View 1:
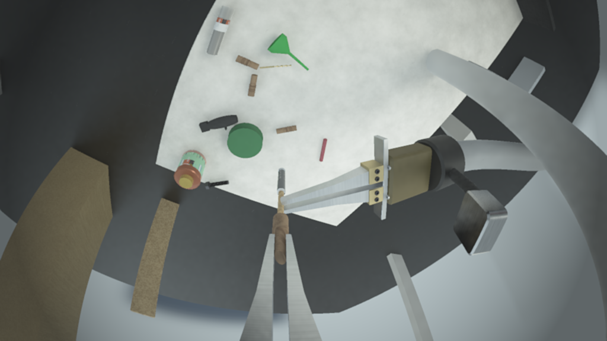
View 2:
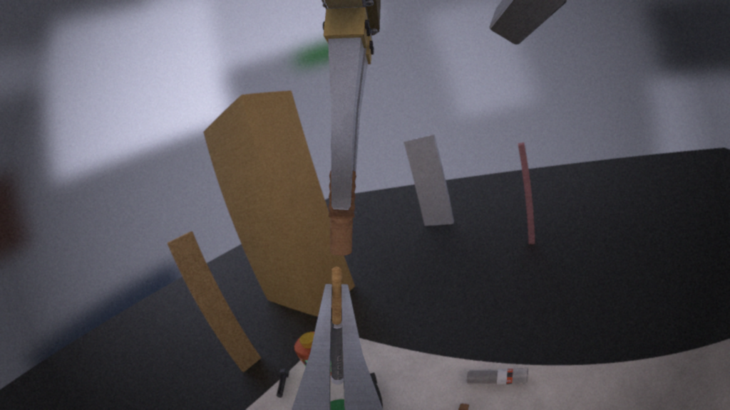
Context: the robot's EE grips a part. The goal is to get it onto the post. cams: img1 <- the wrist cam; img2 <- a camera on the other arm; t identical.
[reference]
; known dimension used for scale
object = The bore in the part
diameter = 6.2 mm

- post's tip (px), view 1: [280, 214]
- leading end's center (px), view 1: [280, 218]
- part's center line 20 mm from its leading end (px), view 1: [280, 233]
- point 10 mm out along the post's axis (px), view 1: [280, 220]
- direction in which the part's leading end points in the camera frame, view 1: [-0.08, -0.37, 0.92]
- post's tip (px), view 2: [336, 267]
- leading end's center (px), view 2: [340, 251]
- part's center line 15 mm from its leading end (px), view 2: [341, 226]
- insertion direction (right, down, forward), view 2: [-0.04, 0.98, 0.19]
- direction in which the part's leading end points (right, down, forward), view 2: [-0.04, 0.98, 0.19]
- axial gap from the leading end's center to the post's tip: 10.5 mm
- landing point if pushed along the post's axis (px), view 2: [340, 268]
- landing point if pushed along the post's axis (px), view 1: [280, 211]
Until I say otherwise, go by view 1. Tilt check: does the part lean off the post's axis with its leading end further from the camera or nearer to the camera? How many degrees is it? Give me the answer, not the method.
0.0°
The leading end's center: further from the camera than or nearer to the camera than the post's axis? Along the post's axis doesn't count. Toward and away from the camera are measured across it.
nearer
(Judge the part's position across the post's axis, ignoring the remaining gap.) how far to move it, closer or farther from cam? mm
farther, 2.3 mm
